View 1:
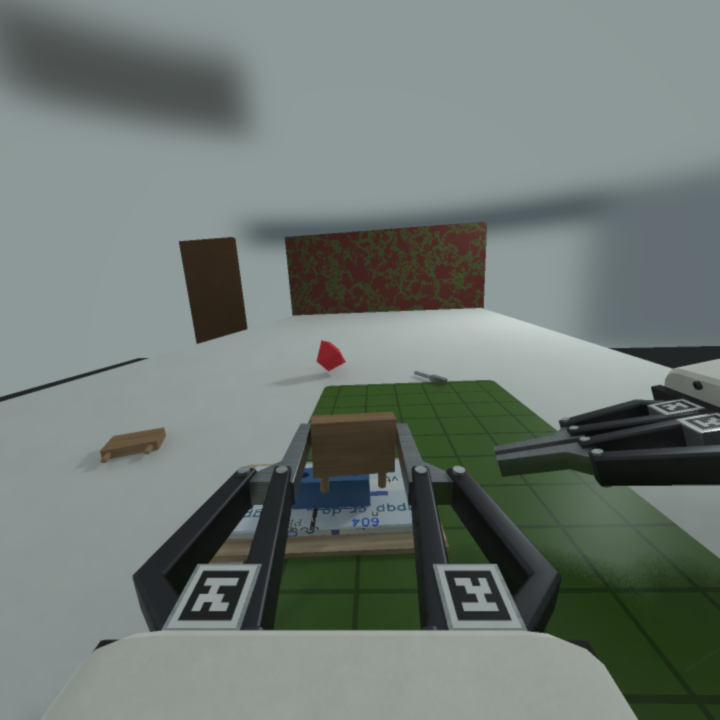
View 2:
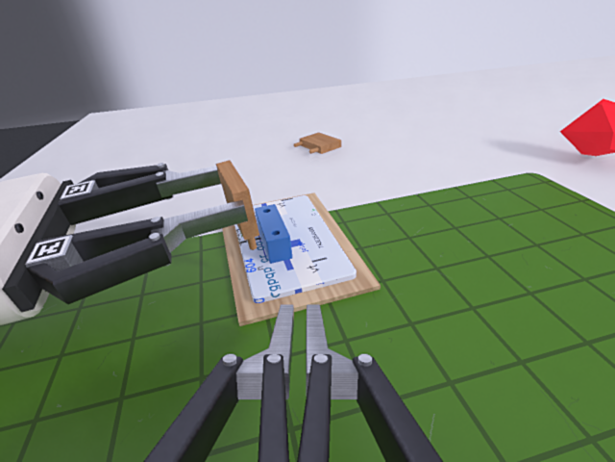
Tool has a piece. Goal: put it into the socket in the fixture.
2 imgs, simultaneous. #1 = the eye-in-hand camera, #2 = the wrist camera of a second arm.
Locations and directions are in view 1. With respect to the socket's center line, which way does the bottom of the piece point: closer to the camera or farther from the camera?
farther

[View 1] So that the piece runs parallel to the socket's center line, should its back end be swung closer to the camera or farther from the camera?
farther

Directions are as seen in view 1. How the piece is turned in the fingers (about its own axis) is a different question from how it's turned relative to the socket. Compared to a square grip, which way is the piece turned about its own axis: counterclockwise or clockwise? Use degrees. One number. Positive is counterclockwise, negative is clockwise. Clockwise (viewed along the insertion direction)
+7

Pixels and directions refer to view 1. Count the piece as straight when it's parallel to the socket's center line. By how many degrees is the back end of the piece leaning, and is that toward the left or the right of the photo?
3°, toward the right.

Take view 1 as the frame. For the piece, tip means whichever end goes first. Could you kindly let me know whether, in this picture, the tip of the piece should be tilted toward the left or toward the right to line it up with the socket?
The tip should be tilted toward the right.

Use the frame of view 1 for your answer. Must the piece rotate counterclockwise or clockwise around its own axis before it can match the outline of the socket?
clockwise

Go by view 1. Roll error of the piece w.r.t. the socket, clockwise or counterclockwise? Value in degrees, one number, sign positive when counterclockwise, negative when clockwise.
+7

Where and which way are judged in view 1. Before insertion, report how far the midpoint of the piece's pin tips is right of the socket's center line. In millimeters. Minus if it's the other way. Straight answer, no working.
+13

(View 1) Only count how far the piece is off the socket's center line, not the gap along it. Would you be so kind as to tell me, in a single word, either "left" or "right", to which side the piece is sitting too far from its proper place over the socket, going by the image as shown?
right

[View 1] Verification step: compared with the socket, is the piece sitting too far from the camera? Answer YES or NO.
NO

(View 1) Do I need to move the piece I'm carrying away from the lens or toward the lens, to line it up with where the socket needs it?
I need to move it away from the lens.

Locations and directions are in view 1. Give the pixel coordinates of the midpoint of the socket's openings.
[330, 473]

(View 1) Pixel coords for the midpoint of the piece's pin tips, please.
[353, 488]

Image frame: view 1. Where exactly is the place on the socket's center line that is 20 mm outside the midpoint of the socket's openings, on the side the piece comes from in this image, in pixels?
[327, 444]

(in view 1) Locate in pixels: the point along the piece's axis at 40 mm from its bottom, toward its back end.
[353, 423]

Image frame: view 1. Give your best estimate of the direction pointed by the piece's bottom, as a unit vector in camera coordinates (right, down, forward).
[0.00, 0.96, 0.28]

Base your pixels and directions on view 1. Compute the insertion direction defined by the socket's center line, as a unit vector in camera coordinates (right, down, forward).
[0.05, 0.97, 0.23]

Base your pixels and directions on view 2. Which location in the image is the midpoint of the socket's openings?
[271, 221]

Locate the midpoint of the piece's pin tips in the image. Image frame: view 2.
[246, 234]

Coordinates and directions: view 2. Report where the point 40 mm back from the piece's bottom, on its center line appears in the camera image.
[232, 180]

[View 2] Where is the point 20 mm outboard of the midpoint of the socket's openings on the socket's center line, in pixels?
[267, 195]

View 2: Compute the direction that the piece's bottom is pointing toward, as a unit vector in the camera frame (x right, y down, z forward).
[0.11, 0.80, 0.59]

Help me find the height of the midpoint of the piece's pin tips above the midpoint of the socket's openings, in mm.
3 mm

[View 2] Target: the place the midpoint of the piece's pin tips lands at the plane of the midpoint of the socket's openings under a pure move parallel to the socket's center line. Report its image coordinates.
[247, 238]

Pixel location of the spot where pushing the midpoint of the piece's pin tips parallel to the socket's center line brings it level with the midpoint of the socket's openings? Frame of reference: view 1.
[354, 492]

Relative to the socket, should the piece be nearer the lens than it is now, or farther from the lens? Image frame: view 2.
Farther

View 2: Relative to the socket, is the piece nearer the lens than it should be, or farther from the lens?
Nearer
